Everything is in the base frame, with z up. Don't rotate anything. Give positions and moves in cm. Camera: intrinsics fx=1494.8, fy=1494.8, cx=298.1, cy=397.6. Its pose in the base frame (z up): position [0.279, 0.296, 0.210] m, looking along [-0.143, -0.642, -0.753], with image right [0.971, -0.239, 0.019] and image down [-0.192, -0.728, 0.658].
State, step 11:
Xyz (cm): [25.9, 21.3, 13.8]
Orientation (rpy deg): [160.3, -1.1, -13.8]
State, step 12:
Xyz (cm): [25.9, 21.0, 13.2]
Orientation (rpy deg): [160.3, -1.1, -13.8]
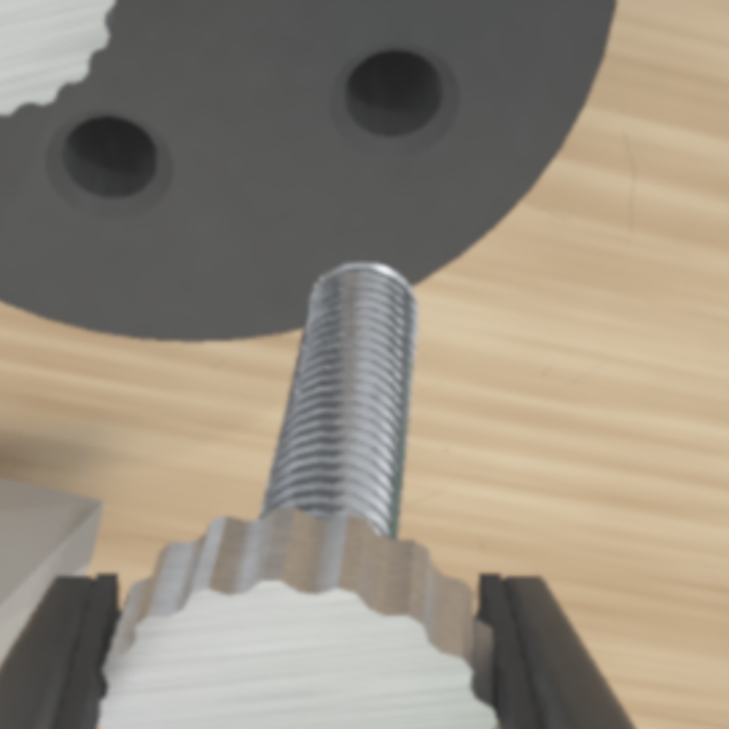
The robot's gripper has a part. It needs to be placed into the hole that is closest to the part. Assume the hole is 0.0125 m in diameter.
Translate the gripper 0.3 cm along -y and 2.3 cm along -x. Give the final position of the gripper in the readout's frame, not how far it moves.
[23.6, 20.7, 13.2]

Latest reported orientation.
[160.3, -1.1, -13.8]
